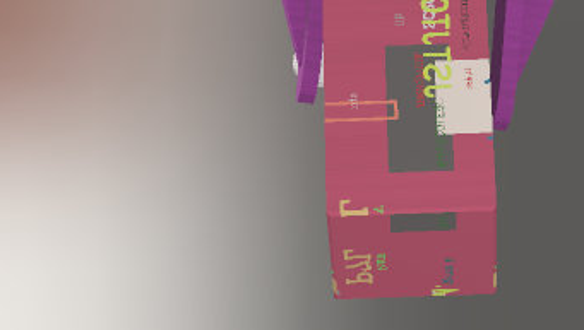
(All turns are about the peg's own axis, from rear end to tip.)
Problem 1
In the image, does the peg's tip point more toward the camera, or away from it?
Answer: toward

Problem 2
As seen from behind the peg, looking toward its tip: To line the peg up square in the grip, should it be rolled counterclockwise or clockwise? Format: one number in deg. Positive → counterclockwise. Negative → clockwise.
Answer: 11
